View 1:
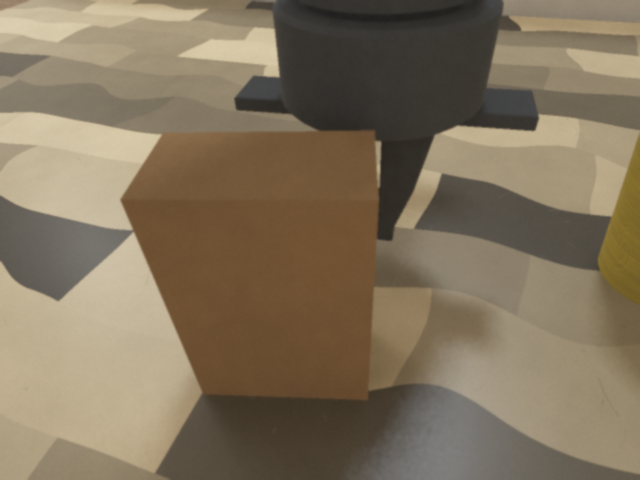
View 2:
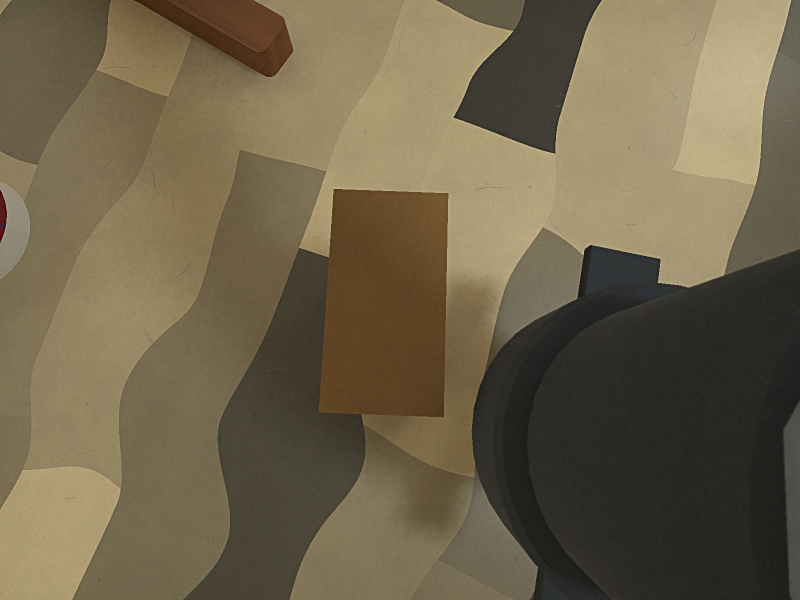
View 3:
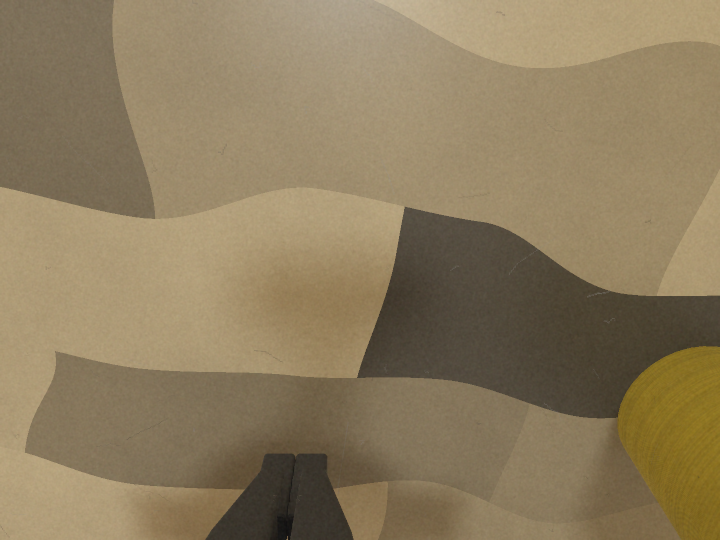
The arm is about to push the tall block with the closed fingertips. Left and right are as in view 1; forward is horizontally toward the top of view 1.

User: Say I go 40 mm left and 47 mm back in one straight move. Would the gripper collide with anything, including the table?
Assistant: Yes
